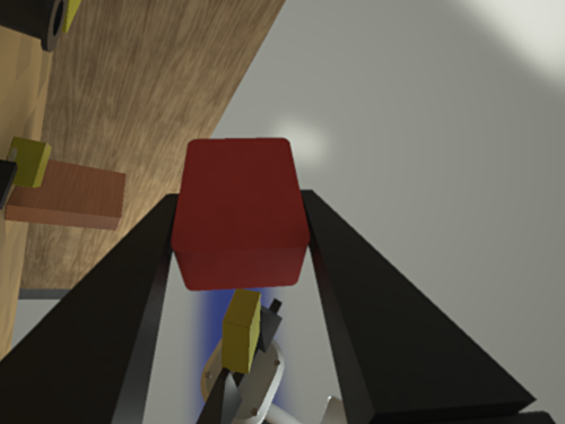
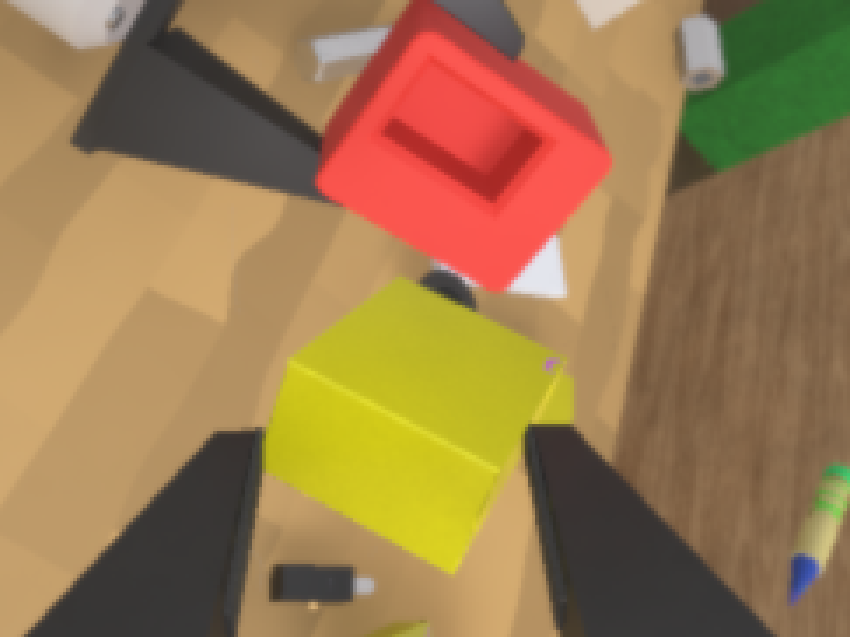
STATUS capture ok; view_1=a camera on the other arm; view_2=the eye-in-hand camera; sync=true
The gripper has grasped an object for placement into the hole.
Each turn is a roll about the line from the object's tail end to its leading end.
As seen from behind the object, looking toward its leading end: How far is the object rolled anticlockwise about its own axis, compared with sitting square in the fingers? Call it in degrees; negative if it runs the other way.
-20
